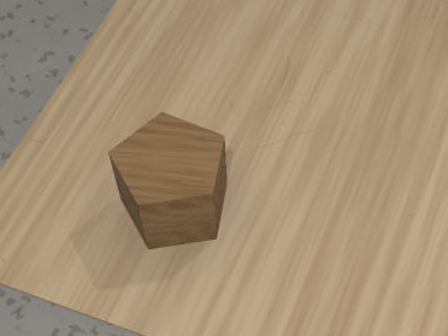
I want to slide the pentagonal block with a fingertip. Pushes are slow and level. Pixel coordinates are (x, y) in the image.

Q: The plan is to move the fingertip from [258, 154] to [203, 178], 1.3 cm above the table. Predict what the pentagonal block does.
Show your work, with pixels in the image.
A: In the image, it goes mostly left.
The center of mass is at [173, 183]. Projected to the push's height, it's at [174, 191].
The push's line passes through the center of mass.
Pushing left, through the center of mass, slides it with almost no turn.
Answer: It slides along with almost no turn.
